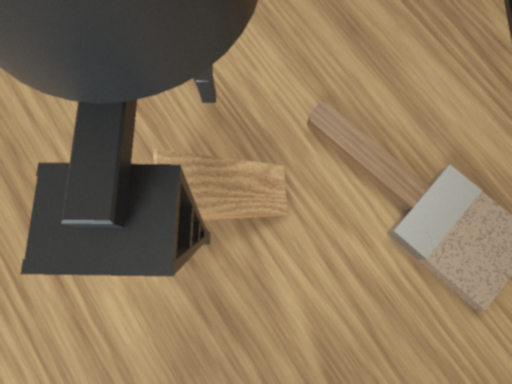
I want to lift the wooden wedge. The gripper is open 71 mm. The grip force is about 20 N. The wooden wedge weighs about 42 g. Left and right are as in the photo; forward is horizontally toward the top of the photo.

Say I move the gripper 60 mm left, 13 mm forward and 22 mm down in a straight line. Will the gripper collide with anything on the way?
No
